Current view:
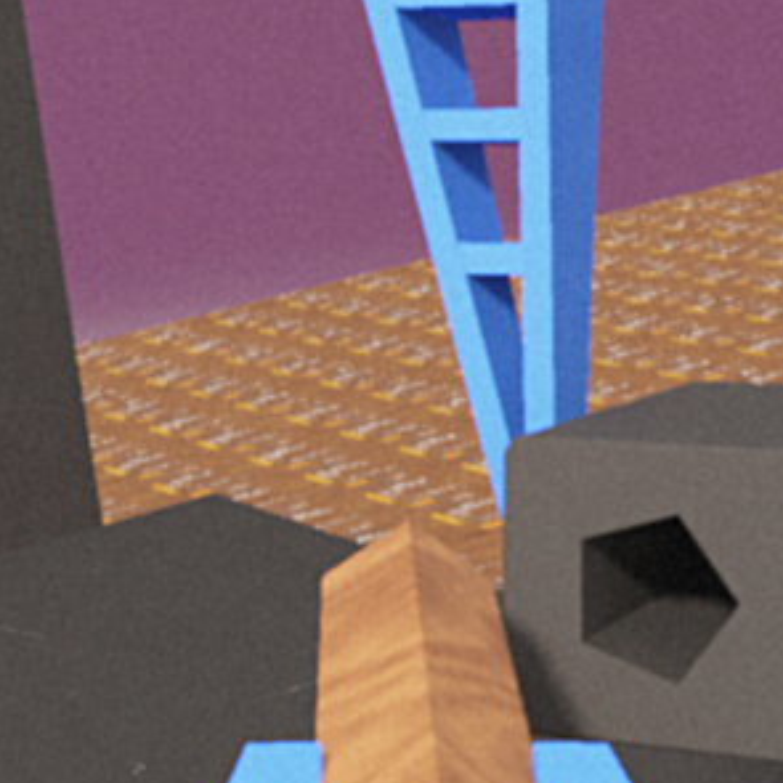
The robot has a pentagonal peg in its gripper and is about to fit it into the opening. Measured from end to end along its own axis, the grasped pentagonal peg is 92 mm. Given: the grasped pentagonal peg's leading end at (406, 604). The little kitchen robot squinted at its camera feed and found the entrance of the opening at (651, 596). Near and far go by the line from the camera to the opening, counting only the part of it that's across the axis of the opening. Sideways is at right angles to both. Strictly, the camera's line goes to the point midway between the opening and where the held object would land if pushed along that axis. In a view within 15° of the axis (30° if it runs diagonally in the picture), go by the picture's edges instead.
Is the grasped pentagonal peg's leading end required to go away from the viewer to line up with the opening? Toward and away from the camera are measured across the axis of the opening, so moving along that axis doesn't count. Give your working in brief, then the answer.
Tip at (406, 604), opening at (651, 596)
Gap along the axis ≈ 17.4 mm
Pushed straight in, it lands at (495, 564)
Its miss has a component of 122.8 px away from the viewer
Scale that way ≈ 12.88 px/mm
Offset = 122.8 / 12.88 = 9.5 mm
Answer: No

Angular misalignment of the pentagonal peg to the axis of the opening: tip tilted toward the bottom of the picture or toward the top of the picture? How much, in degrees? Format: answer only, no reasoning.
15° up

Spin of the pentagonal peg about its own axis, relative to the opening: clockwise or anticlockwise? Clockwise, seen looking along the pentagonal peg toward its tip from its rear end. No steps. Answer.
Anticlockwise

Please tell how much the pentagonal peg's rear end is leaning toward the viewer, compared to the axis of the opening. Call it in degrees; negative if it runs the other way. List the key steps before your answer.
Tip at (406, 604)
30 mm back along its center line: (420, 747)
If it were straight, that would be at (203, 695)
The difference has a component of 150.2 px toward the viewer
At about 16.01 px/mm, that's 150.2 / 16.01 = 9.4 mm
Its rear end leans asin(9.4 / 30) = 18° that way, so its tip points away from the viewer
Answer: 18

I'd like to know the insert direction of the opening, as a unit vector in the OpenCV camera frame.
[0.46, -0.01, 0.89]

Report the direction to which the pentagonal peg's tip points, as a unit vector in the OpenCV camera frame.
[0.06, -0.08, 0.99]

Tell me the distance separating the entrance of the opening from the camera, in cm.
17.4 cm
